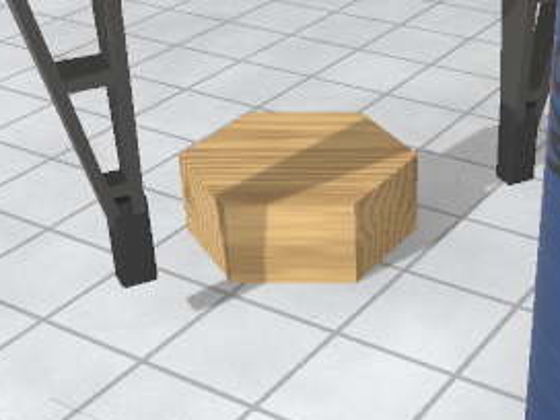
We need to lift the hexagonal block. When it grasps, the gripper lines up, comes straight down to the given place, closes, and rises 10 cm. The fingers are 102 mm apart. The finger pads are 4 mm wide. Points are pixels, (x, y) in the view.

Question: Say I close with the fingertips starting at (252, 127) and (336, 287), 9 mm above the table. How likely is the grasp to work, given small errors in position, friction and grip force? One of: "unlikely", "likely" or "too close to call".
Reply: likely
